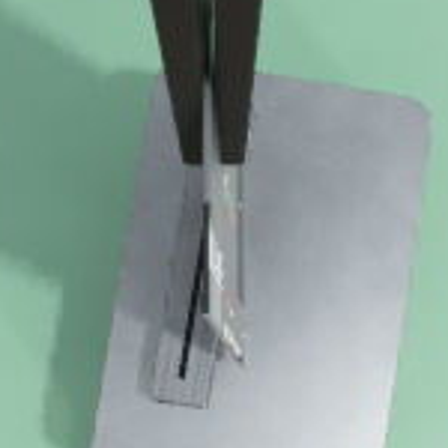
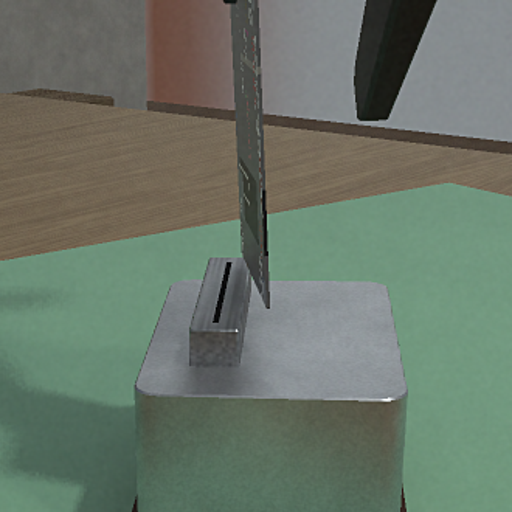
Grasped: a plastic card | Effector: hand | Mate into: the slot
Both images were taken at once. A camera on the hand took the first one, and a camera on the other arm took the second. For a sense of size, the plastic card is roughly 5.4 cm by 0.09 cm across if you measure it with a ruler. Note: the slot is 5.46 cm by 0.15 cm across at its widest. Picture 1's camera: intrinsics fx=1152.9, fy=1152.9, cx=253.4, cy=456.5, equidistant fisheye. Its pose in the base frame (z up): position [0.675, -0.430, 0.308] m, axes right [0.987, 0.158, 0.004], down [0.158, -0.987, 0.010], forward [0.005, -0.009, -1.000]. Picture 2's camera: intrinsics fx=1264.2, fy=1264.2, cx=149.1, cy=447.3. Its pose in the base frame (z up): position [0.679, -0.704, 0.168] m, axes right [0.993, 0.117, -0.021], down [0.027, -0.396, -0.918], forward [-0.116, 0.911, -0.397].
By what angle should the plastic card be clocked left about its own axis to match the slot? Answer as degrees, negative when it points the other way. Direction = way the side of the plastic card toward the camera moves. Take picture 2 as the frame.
9
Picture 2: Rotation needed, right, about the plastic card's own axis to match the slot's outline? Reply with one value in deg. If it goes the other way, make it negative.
-9
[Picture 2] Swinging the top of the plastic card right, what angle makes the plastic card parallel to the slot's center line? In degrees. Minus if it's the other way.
3
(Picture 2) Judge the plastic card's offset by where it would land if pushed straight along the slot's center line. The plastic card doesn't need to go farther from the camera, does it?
No, it doesn't.
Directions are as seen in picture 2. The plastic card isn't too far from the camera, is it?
Yes, it is.
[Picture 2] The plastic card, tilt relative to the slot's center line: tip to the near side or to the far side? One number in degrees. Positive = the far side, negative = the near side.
-1
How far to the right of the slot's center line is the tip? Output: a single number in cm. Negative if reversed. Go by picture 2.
0.81
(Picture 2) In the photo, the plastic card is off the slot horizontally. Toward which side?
The right side
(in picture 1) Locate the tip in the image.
(244, 236)
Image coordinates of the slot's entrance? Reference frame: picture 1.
(203, 246)
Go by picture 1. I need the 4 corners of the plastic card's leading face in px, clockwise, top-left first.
(242, 115), (246, 115), (246, 362), (241, 362)
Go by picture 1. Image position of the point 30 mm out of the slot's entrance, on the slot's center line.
(196, 218)
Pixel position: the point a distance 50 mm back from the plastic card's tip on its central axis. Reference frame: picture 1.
(226, 175)
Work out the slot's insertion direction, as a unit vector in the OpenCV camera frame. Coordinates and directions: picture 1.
[0.00, -0.01, 1.00]
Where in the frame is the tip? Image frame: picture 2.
(254, 279)
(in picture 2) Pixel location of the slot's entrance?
(222, 290)
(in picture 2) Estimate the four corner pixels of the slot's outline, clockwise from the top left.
(226, 263), (231, 263), (218, 321), (212, 321)
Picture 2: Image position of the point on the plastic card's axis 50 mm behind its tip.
(246, 78)
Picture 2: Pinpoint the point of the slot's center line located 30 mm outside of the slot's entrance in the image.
(223, 172)
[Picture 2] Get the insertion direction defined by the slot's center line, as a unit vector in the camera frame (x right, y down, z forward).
[0.02, 0.92, 0.40]
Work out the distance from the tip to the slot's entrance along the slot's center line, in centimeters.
0.20 cm
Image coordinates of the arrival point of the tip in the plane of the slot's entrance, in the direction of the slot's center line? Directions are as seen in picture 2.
(254, 287)
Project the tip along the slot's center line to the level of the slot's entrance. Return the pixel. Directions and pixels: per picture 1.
(244, 237)
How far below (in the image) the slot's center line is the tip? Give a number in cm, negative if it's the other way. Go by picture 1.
-0.18
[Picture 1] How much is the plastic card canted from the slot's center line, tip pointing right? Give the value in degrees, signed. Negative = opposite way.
3
